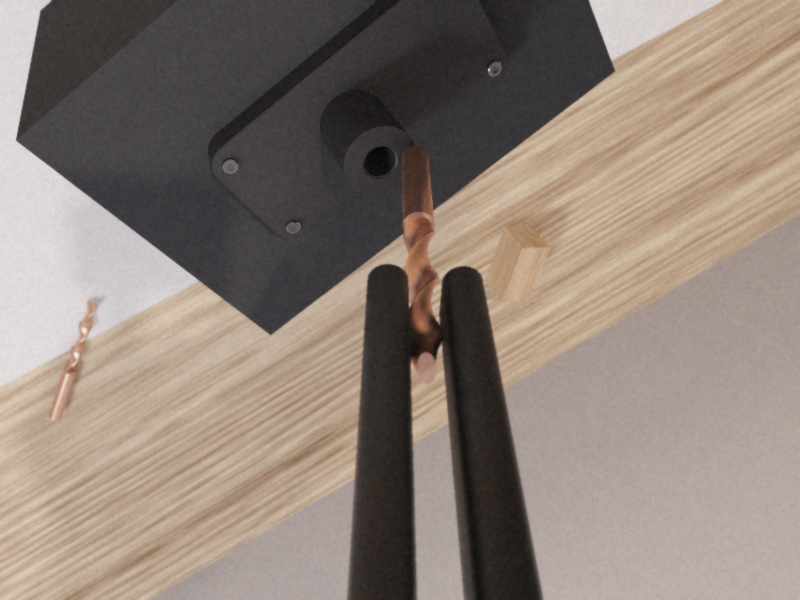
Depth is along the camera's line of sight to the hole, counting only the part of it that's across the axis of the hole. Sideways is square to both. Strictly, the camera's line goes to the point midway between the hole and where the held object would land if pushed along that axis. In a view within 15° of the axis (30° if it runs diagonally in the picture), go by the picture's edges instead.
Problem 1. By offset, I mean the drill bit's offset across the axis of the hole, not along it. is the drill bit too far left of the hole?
no
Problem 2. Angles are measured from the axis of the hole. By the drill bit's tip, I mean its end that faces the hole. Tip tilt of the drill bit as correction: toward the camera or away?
As correction, the tip should be tilted 14° toward the camera.
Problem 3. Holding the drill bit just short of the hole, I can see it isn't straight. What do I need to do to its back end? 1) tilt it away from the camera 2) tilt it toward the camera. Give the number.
1
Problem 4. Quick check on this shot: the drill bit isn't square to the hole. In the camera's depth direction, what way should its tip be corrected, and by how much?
Toward the camera, 14°
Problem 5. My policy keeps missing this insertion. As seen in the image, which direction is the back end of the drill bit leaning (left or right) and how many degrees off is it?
Left, 14 degrees
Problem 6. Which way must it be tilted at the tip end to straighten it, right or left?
left
